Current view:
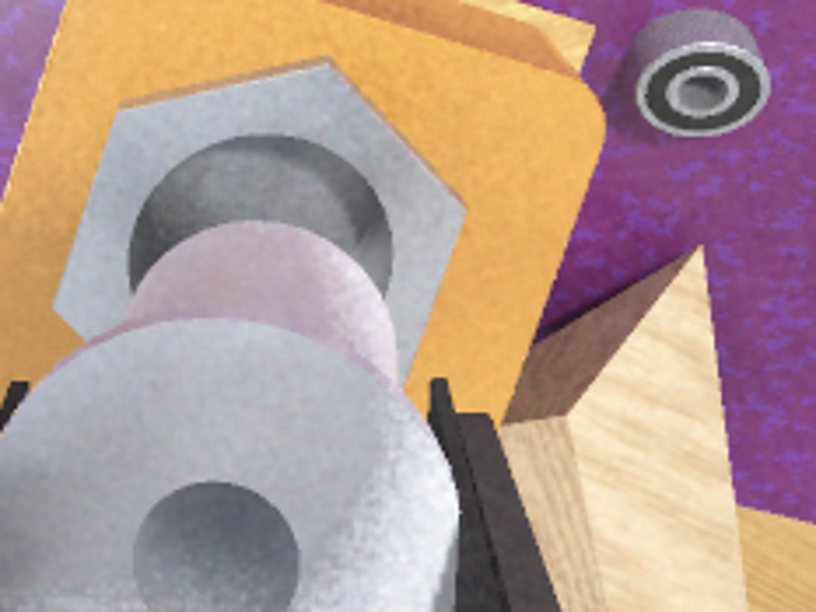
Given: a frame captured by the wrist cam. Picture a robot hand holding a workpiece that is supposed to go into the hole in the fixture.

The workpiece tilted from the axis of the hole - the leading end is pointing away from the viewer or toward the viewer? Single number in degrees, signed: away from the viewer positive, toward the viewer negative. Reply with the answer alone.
3.3
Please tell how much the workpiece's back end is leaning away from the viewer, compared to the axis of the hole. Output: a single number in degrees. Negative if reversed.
-3.3
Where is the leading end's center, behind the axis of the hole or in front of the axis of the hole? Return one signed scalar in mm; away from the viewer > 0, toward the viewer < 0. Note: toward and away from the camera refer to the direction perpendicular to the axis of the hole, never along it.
4.8
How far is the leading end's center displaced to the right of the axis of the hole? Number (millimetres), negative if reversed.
-0.1
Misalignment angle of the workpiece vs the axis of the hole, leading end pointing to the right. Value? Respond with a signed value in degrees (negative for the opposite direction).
6.3
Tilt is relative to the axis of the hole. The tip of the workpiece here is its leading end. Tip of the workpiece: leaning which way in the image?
Right
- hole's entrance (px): x=262, y=260
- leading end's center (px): x=258, y=357
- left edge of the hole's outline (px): x=128, y=261
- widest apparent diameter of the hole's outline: 267 px
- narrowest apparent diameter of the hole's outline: 247 px
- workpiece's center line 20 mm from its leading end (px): x=235, y=470
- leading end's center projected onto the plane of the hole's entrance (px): x=260, y=291
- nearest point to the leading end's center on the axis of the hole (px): x=260, y=323
